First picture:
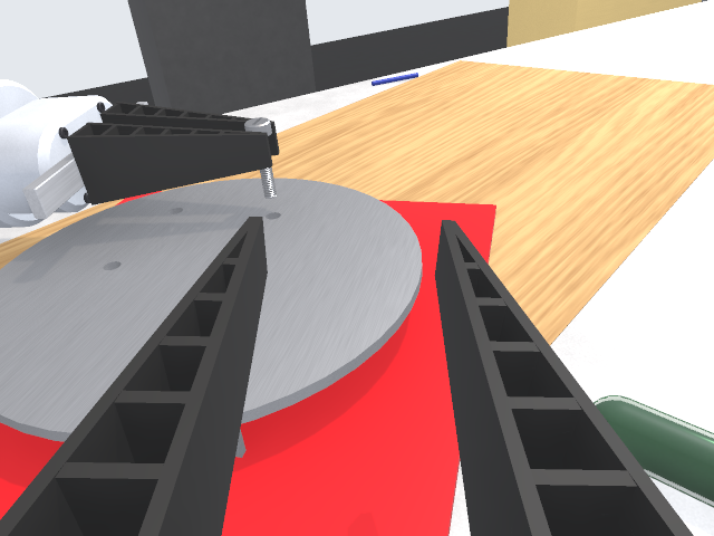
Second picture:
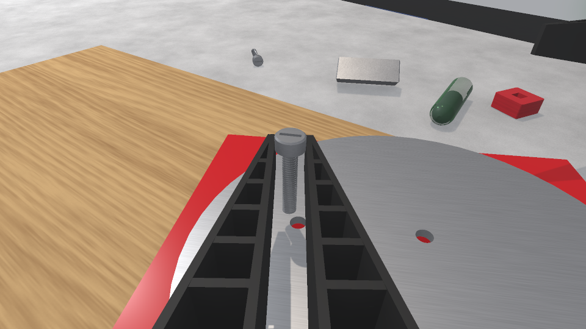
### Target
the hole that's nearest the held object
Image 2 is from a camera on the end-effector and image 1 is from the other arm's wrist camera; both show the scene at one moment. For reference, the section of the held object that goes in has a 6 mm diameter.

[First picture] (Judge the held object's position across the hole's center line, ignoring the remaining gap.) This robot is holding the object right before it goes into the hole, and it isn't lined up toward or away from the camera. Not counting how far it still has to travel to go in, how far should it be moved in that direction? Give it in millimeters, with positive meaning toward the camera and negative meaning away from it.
+3.8 mm
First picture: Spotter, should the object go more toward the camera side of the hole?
Yes
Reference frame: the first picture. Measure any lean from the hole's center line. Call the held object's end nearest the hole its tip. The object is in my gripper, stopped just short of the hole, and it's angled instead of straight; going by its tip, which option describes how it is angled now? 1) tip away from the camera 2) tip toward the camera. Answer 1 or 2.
1
